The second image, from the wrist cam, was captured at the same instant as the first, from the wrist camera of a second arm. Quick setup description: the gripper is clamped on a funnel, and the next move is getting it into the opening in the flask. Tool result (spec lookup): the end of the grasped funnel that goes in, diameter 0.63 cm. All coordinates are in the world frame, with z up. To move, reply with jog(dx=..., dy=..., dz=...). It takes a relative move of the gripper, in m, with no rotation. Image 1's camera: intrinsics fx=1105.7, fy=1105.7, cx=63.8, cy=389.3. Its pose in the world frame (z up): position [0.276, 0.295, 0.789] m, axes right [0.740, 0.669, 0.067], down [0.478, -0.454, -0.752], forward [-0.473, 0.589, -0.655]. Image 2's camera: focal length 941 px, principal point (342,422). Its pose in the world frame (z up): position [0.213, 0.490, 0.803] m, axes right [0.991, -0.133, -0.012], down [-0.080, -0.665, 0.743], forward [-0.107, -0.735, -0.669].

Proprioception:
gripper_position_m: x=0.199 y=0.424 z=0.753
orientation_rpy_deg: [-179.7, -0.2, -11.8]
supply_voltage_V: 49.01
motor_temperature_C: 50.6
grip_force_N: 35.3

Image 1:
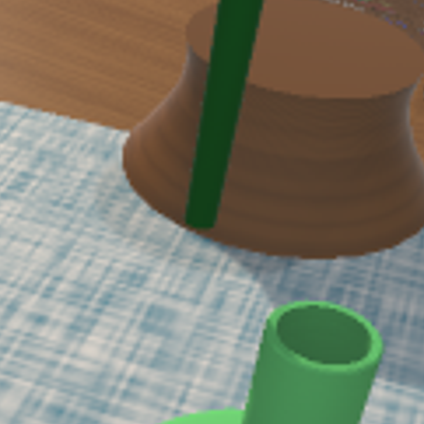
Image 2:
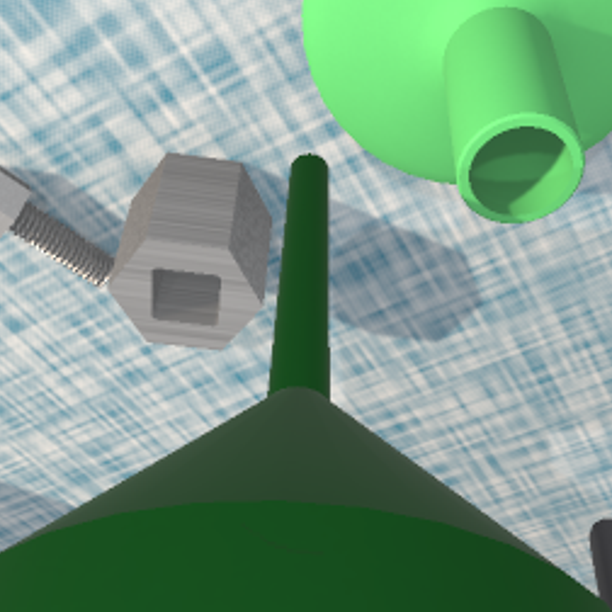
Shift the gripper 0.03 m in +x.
jog(dx=0.030, dy=0.000, dz=0.000)
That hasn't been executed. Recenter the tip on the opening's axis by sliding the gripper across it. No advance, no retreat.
jog(dx=0.027, dy=-0.006, dz=0.000)
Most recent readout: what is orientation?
[-179.7, -0.2, -11.8]
